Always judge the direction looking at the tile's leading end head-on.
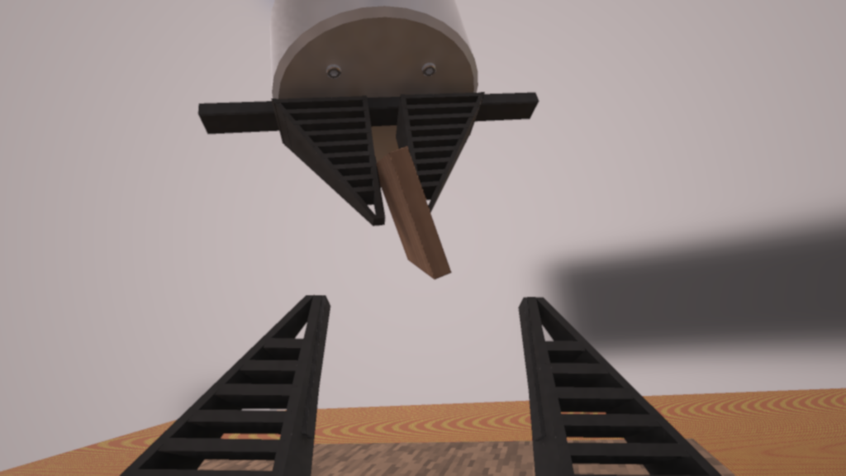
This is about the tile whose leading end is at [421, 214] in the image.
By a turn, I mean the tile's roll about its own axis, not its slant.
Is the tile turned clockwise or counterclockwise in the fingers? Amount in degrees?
counterclockwise, 15°
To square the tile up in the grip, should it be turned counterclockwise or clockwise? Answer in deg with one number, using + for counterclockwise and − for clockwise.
-15
